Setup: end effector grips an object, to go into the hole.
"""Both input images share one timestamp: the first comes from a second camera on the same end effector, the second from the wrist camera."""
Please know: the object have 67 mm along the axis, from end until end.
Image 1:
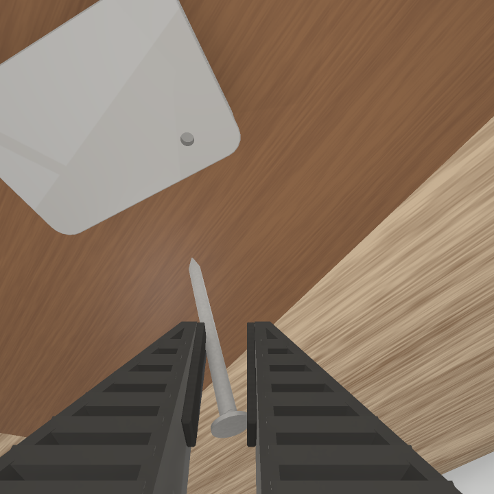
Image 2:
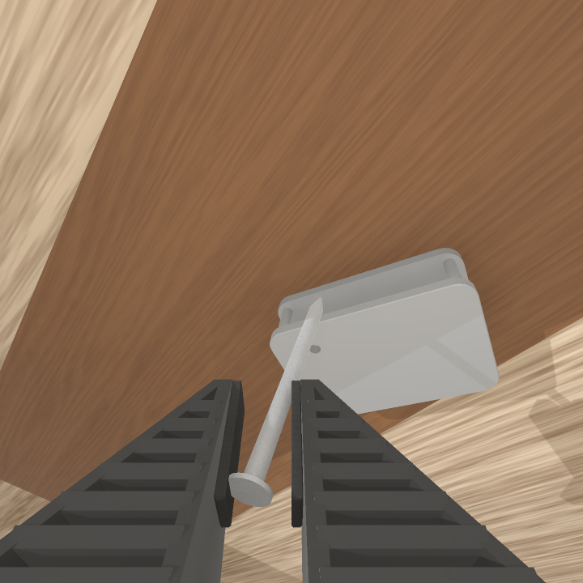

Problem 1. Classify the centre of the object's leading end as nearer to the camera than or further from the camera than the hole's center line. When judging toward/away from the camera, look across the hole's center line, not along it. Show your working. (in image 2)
Image 2: leading end at (320, 298), hole at (314, 349)
Image 1: leading end at (192, 258), hole at (187, 139)
Let g be the gap along the axis, d the offset away from image 2's camera, and s the offset to the right in image 2
s ≈ -0.1 mm
In image 2 it looks -16.8 mm out along the axis: 0.68 g + 0.73 d = -16.8
In image 1 it looks 44.4 mm out along the axis: 0.29 g - 0.95 d + 0.1 s = 44.4
Solving: g = 19.2 mm, d = -40.9 mm
So: Nearer
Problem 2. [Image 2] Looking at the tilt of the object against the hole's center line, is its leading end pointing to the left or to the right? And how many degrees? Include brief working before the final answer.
Leading end at (320, 298)
50 mm back along its center line: (274, 420)
If it were straight, that would be at (305, 426)
The difference has a component of 31.0 px to the left
At about 4.43 px/mm, that's 31.0 / 4.43 = 7.0 mm
Its back end leans asin(7.0 / 50) = 8° that way, so its leading end points to the right
So: 8 degrees right
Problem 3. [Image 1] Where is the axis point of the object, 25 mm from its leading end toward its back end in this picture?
(202, 302)
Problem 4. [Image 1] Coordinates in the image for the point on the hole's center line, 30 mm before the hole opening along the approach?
(185, 170)
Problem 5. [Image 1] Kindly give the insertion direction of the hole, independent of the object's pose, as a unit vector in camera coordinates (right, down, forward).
[-0.13, -0.57, 0.81]
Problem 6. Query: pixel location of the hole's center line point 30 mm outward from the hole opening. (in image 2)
(308, 405)
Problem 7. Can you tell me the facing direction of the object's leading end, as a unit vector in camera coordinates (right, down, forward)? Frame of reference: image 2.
[0.27, -0.54, 0.79]
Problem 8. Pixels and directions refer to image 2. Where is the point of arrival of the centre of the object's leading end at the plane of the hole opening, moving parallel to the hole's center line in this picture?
(324, 268)
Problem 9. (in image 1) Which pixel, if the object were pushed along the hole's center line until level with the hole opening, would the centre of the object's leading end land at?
(192, 232)
